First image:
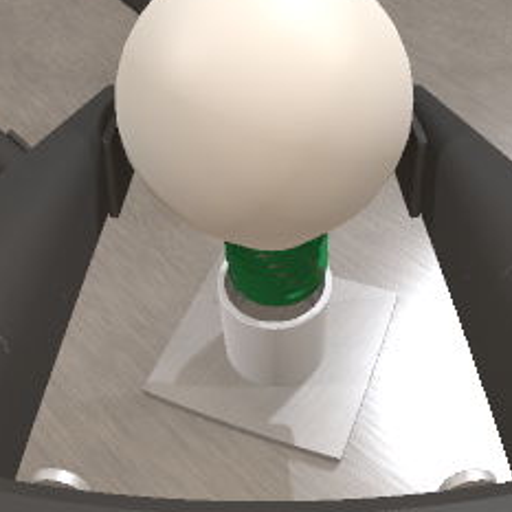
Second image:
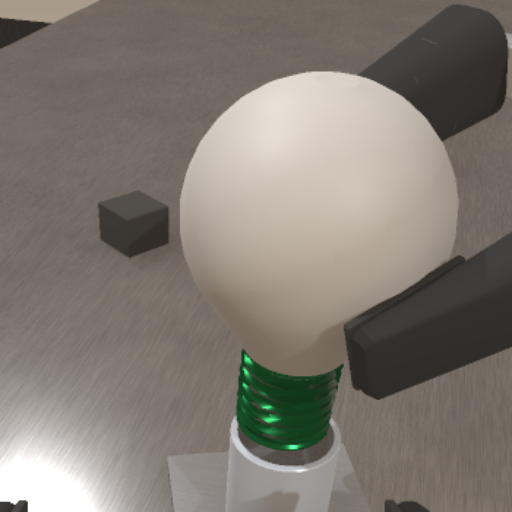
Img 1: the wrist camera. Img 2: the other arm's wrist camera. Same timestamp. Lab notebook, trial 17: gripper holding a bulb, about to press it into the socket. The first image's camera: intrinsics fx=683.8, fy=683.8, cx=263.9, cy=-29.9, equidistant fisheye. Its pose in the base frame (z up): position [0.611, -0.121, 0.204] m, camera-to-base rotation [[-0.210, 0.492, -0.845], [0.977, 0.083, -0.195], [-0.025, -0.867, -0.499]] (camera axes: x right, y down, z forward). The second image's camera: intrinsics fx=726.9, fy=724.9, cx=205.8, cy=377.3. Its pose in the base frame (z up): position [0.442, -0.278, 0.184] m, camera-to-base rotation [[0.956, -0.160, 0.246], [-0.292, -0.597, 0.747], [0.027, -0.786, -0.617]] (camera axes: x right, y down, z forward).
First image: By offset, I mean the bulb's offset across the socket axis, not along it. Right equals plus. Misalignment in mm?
1.0 mm
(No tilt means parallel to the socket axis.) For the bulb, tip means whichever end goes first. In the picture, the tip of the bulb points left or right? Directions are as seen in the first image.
right
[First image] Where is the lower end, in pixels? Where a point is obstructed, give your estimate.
(278, 268)
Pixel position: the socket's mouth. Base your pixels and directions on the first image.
(274, 280)
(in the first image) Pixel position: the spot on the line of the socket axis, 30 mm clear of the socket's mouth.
(272, 208)
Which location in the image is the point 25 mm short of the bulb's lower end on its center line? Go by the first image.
(273, 209)
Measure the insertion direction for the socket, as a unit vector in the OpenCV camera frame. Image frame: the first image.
[0.03, 0.87, 0.50]
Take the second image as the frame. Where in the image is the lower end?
(281, 419)
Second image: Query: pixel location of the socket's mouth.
(285, 431)
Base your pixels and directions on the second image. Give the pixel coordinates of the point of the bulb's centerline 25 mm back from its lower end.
(293, 346)
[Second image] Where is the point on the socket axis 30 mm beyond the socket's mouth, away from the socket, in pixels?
(297, 342)
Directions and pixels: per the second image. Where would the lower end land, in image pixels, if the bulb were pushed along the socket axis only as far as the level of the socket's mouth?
(280, 430)
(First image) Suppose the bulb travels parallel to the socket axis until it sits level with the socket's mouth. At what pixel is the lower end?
(278, 276)
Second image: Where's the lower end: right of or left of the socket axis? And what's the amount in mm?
1.4 mm left
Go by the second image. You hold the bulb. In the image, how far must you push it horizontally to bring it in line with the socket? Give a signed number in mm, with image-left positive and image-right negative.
-1.4 mm
